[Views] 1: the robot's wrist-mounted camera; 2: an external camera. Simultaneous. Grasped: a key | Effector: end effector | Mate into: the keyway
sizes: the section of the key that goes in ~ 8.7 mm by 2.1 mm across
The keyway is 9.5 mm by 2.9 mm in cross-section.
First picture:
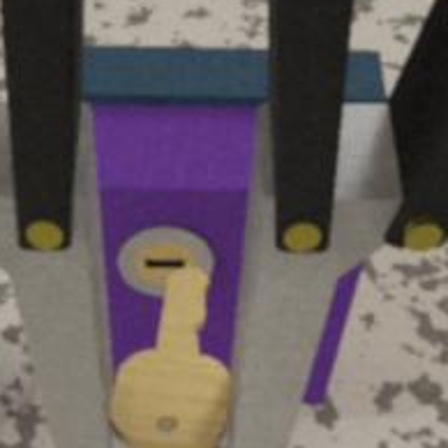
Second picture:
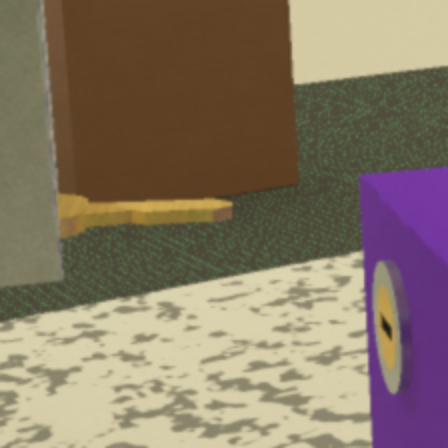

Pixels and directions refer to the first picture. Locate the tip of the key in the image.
(192, 271)
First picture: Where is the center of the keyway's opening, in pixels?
(165, 263)
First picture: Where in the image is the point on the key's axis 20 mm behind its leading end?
(180, 344)
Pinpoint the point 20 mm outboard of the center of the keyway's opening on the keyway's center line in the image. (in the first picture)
(164, 327)
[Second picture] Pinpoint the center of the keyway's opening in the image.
(386, 327)
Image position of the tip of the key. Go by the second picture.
(231, 210)
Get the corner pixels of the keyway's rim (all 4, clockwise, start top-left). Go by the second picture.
(380, 311), (391, 327), (392, 343), (381, 327)
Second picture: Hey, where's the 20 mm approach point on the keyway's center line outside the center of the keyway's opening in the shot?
(272, 340)
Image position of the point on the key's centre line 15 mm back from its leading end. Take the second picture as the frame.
(138, 213)
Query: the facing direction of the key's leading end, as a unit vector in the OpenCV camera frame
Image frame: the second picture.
[0.98, -0.02, 0.17]
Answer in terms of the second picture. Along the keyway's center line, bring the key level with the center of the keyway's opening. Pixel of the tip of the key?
(386, 195)
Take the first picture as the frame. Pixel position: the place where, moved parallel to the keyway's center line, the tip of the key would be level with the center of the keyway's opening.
(192, 182)
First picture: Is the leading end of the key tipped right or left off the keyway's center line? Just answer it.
right
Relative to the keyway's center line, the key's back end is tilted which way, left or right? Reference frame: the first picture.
left
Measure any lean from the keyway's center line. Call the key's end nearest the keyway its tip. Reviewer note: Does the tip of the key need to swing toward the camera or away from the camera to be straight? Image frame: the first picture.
The tip needs to swing 2° toward the camera.
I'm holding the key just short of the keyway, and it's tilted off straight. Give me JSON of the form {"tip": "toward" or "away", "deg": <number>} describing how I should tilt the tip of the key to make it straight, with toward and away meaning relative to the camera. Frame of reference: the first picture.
{"tip": "toward", "deg": 2}
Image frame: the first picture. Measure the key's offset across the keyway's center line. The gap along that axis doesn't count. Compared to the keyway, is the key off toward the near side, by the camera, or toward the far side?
Toward the near side, 24.6 mm.
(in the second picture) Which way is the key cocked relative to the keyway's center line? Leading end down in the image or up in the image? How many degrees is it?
4° down
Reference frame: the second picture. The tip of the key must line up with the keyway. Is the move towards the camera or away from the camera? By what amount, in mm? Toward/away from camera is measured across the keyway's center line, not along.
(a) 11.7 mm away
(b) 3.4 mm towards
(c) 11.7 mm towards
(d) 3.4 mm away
a
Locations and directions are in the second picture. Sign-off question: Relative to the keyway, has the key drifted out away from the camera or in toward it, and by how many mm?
In toward the camera, 11.7 mm
